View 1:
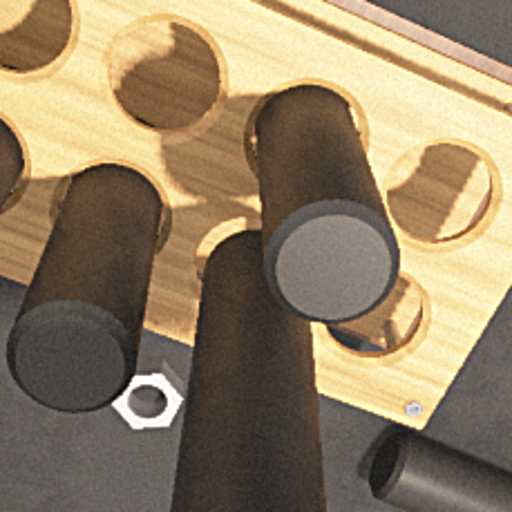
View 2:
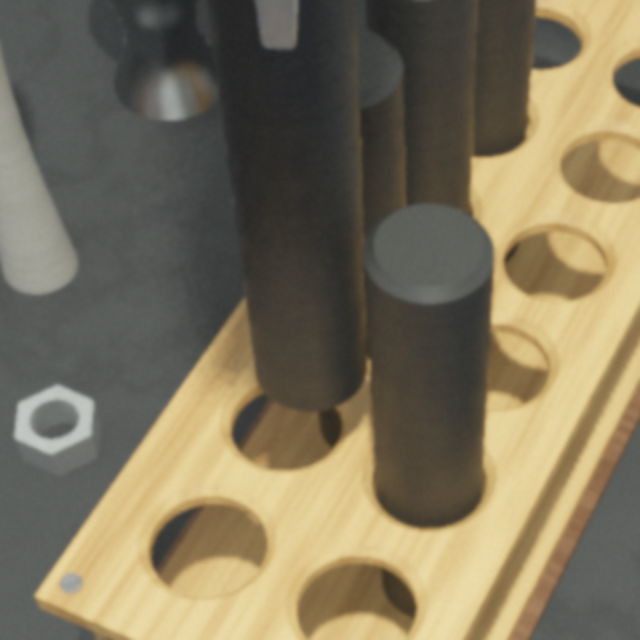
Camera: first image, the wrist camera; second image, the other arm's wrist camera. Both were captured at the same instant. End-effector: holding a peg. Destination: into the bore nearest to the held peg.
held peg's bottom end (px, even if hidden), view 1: (255, 273)
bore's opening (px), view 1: (246, 269)
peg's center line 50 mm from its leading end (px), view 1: (252, 385)
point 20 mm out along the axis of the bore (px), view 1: (247, 305)
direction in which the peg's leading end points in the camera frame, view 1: [0.02, -0.47, 0.88]
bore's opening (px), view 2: (285, 419)
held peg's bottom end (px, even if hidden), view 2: (312, 374)
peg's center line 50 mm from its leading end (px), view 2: (297, 192)
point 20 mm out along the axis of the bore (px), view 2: (277, 361)
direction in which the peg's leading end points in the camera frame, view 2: [-0.04, 0.51, 0.86]
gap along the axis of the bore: 18.5 mm
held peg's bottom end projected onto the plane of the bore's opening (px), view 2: (317, 427)
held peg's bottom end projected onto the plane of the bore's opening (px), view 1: (254, 241)
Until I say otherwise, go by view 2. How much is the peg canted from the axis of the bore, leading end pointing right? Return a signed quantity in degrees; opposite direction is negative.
-1
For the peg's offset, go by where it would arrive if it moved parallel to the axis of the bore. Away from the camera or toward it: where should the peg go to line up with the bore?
Away from it
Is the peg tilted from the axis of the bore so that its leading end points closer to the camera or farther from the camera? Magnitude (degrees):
closer, 2 degrees
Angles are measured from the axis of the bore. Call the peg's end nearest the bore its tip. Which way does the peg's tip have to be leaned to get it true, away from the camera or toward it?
Away
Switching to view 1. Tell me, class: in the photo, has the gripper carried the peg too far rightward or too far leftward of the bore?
It has carried it too far rightward.
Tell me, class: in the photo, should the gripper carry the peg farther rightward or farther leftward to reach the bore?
It should carry it farther leftward.
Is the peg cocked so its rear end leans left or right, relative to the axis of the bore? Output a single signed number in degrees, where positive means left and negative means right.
2
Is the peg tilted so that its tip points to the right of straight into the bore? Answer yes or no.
yes
